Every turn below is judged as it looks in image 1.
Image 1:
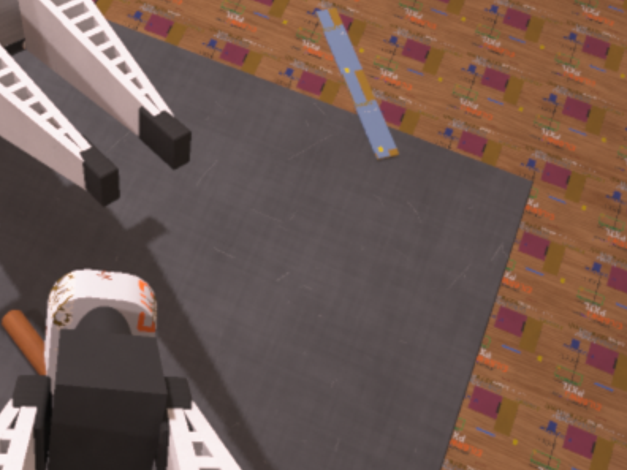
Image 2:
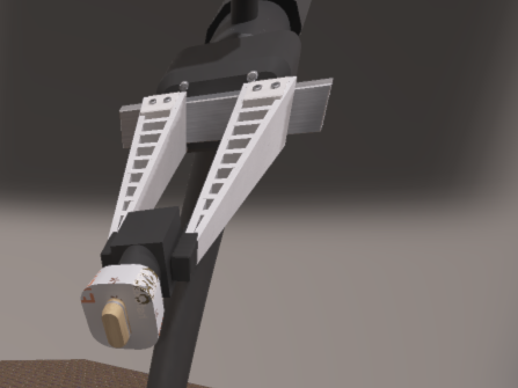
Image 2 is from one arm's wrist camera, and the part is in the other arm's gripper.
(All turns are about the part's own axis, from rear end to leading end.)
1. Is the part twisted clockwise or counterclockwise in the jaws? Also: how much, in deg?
Clockwise, 6°

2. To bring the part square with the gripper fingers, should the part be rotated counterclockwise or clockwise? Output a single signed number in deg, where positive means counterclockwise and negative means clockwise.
6
